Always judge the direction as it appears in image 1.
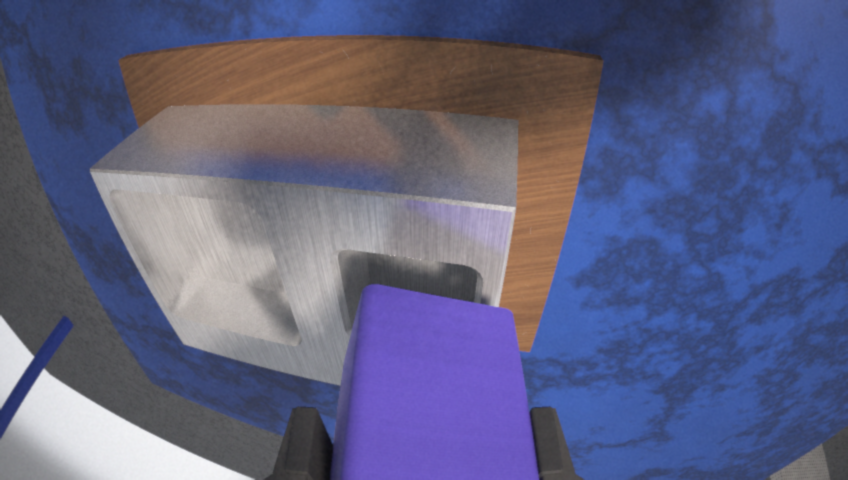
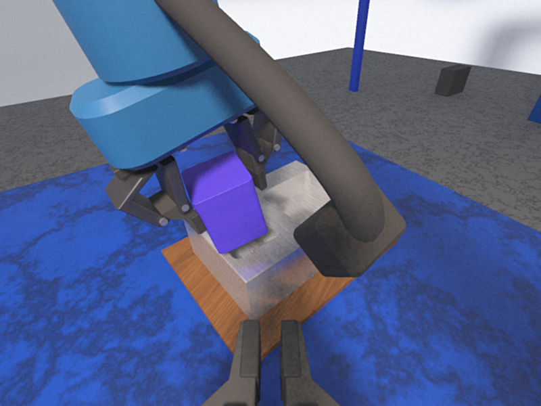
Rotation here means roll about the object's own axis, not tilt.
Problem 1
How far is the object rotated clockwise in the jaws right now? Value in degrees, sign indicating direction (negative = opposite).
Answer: 16
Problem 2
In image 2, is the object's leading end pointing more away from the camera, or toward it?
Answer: Away
